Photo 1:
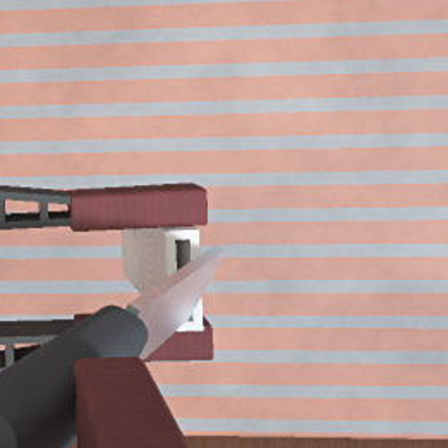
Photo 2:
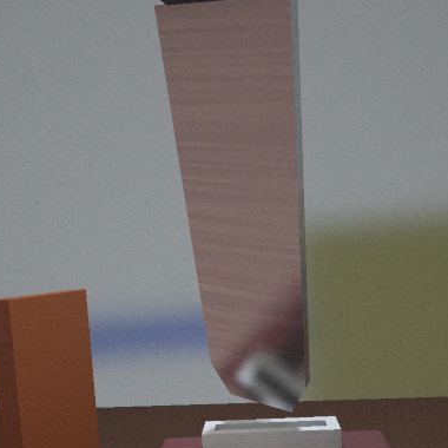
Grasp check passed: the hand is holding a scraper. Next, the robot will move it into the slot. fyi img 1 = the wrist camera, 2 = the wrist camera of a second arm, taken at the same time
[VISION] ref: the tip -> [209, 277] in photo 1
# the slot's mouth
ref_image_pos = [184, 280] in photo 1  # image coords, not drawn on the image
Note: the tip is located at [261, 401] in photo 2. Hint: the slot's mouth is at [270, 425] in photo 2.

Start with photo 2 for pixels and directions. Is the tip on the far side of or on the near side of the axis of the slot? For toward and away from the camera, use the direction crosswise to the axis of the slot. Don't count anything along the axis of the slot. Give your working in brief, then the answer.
Photo 2: tip at [261, 401], slot at [270, 425]
Photo 1: tip at [209, 277], slot at [184, 280]
Let g be the gap along the axis, d the offset away from photo 2's camera, and s the offset to the right in photo 2
s ≈ -1.4 mm
In photo 2 it looks 4.9 mm out along the axis: 0.95 g + 0.31 d = 4.9
In photo 1 it looks -4.8 mm across the axis (down is positive): -0.72 d + 0.69 s = -4.8
Solving: g = 3.4 mm, d = 5.3 mm
Answer: far side
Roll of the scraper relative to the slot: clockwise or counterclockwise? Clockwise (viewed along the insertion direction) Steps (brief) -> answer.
Across its tip, its midline runs from [232, 392] to [292, 410]
Matched to the slot, that would run from [228, 403] to [295, 399]
So it's rolled about 27° clockwise
Answer: clockwise
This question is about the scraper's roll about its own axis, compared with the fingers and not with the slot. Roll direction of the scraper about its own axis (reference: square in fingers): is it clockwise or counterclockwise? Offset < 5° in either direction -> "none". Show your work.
Across its tip, its midline runs from [232, 392] to [292, 410]
Square in the fingers, that would run from [228, 403] to [295, 398]
So it's rolled about 28° clockwise
Answer: clockwise
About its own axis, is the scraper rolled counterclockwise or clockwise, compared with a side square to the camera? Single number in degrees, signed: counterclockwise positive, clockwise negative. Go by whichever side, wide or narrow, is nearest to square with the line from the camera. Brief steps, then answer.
Across its tip, its midline runs from [232, 392] to [292, 410]
Square to the camera, that would run from [228, 403] to [295, 398]
So it's rolled about 29° clockwise
Answer: -29
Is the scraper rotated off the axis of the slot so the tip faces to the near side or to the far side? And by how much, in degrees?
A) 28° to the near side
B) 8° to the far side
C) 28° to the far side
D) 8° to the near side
C
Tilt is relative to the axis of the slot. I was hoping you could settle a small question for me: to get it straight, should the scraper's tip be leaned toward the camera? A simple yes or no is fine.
Yes
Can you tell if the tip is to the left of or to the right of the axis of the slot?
left
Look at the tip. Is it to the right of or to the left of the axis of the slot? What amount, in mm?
left, 1.4 mm
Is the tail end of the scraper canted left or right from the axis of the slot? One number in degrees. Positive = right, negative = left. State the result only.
-1
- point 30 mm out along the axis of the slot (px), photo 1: [217, 310]
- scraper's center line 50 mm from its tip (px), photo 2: [238, 167]
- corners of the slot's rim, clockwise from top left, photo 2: [215, 424], [325, 420], [327, 425], [214, 430]
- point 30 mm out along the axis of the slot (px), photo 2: [260, 273]
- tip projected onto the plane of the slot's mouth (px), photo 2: [262, 417]
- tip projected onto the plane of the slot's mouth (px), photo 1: [205, 274]
